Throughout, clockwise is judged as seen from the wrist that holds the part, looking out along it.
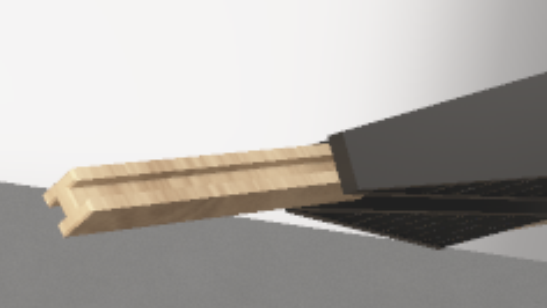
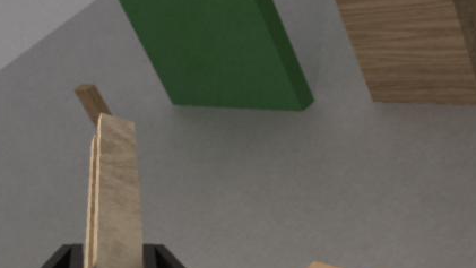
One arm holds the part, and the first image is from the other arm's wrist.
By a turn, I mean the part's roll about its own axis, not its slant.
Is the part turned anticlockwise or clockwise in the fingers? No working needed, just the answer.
Clockwise
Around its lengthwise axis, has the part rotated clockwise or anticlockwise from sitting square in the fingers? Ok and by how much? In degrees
Clockwise, 17 deg
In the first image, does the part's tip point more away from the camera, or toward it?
Toward
